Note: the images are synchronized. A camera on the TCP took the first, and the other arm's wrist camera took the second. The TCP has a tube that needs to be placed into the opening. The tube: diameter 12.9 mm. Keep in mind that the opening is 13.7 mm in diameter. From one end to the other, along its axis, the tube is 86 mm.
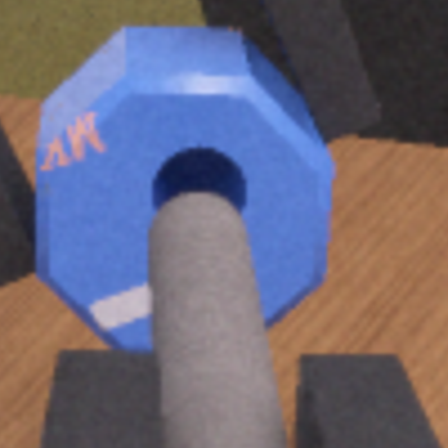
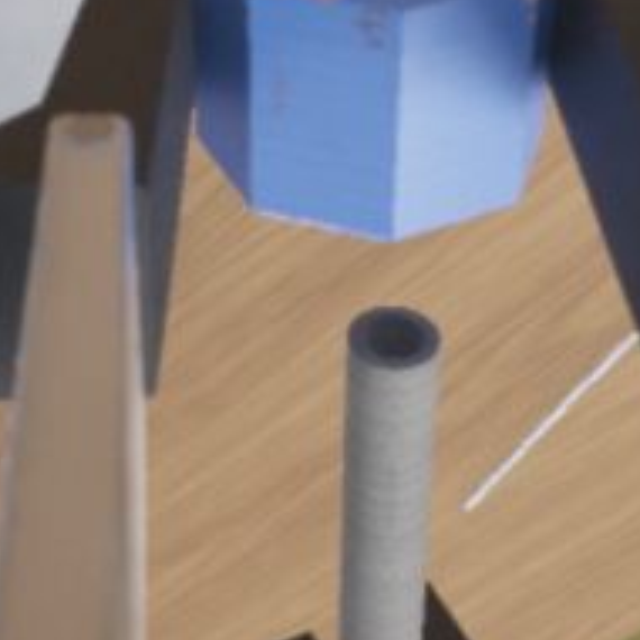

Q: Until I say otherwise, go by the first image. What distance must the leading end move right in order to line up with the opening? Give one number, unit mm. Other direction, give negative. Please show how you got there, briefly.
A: Leading end at (197, 241), opening at (199, 193)
Gap along the axis ≈ 27.5 mm
Pushed straight in, it lands at (190, 178)
Its miss has a component of 7.2 px left
Scale that way ≈ 7.05 px/mm
Offset = 7.2 / 7.05 = 1.0 mm
Answer: 1.0

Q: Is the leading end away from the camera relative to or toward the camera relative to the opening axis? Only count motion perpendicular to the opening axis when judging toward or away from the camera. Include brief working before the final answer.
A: The first image: leading end at (197, 241), opening at (199, 193)
The second image: leading end at (393, 336), opening at (402, 159)
Let g be the gap along the axis, d the offset away from the first image's camera, and s the offset to the right in the first image
s ≈ -1.0 mm
In the first image it looks 6.0 mm out along the axis: 0.3 g + 0.95 d + 0.01 s = 6.0
In the second image it looks 24.2 mm out along the axis: 0.83 g - 0.52 d - 0.22 s = 24.2
Solving: g = 27.4 mm, d = -2.3 mm
Answer: toward
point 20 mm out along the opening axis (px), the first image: (205, 238)
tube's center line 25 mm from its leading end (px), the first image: (205, 310)
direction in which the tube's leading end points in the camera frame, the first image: [-0.02, -0.43, 0.90]
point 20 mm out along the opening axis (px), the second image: (396, 281)
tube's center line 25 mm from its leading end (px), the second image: (387, 470)
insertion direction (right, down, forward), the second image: [0.00, -0.89, -0.45]
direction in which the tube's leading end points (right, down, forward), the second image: [0.00, -0.89, -0.45]
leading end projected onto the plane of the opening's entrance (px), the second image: (401, 171)
